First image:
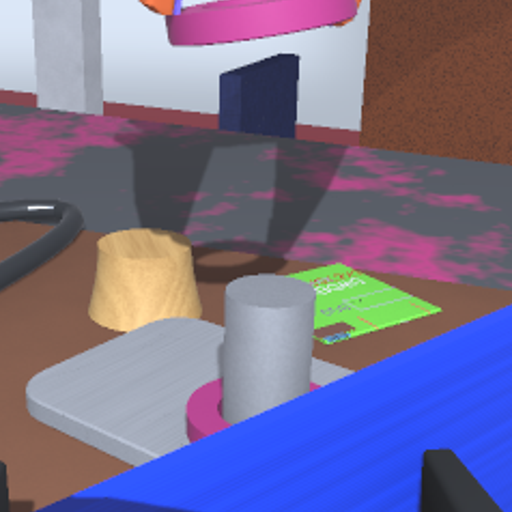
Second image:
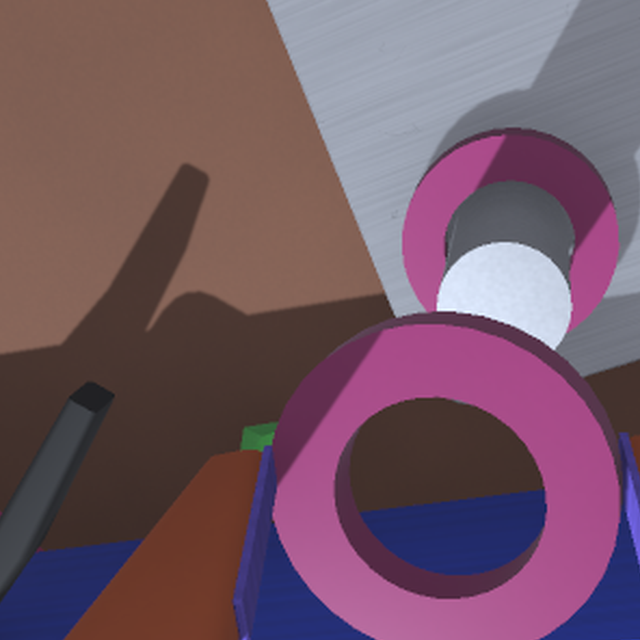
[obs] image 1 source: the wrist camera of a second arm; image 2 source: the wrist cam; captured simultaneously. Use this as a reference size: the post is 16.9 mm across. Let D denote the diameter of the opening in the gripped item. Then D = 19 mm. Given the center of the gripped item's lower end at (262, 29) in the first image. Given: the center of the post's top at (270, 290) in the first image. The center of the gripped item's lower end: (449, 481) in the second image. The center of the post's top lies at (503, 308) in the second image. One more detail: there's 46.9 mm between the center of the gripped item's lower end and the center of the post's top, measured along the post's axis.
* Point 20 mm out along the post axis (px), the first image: (275, 186)
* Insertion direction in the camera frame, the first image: [-0.03, 0.91, 0.41]
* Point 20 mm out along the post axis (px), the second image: (498, 372)
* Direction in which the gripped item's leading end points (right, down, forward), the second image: [0.22, -0.41, 0.88]
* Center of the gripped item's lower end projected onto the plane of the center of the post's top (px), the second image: (476, 302)
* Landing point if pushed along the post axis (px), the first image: (252, 292)
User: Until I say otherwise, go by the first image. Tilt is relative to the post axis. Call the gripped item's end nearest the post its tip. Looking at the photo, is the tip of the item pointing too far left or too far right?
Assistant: It's pointing too far right.
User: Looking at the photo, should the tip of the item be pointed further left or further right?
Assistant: It should be pointed further left.
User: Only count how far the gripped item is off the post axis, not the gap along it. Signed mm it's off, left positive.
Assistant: 3.3 mm
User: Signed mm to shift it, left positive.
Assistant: -3.3 mm
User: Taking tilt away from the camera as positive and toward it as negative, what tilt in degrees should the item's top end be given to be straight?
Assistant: -2°
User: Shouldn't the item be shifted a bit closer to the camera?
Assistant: No
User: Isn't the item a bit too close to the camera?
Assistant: Yes
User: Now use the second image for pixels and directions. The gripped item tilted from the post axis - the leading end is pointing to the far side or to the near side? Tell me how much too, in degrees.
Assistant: 7 deg to the far side
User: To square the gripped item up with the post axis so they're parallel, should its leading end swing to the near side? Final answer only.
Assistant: Yes
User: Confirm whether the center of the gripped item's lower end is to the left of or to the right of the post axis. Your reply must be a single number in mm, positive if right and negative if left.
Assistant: -3.5
